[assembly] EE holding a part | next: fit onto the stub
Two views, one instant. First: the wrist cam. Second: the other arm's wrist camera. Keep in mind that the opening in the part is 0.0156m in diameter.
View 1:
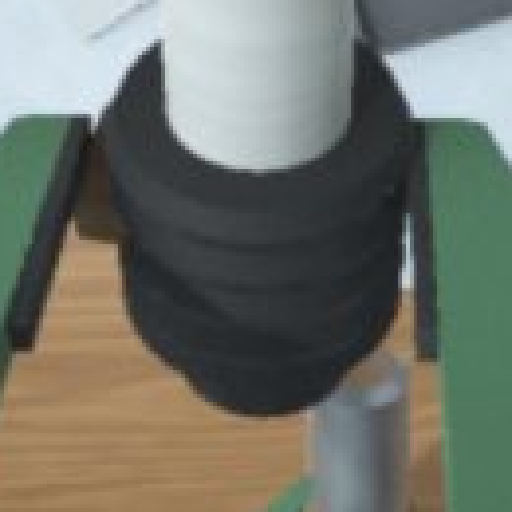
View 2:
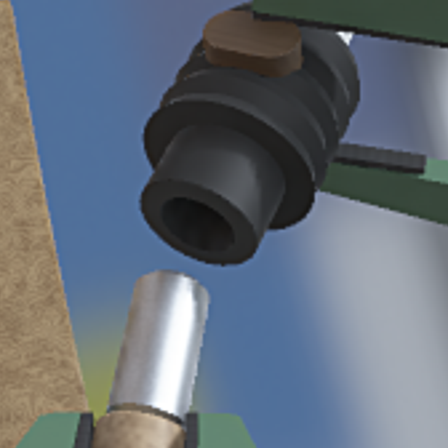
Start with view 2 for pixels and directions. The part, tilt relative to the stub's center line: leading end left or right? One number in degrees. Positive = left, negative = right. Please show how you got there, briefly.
Leading end at (197, 225)
50 mm back along its center line: (287, 57)
If it were straight, that would be at (235, 39)
The difference has a component of 54.4 px right
At about 4.51 px/mm, that's 54.4 / 4.51 = 12.1 mm
Its rear end leans asin(12.1 / 50) = 14° that way, so its leading end points left
Answer: 14

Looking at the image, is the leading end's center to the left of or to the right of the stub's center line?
Right

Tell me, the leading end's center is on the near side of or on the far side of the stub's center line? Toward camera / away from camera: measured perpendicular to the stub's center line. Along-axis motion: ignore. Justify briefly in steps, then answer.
View 2: leading end at (197, 225), stub at (173, 284)
View 1: leading end at (263, 348), stub at (358, 364)
Let g be the gap along the axis, d the offset away from view 2's camera, and s the offset to the right in view 2
s ≈ 2.1 mm
In view 2 it looks 12.0 mm out along the axis: 0.87 g - 0.49 d = 12.0
In view 1 it looks -13.3 mm across the axis (right is positive): 0.99 d + 0.11 s = -13.3
Solving: g = 6.1 mm, d = -13.7 mm
Answer: Near side

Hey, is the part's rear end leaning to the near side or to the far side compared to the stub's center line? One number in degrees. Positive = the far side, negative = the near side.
0
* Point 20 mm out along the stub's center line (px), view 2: (190, 203)
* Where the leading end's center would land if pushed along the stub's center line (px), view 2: (191, 251)
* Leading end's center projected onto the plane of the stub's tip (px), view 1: (265, 380)

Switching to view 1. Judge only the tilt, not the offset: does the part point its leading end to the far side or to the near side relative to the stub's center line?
Far side
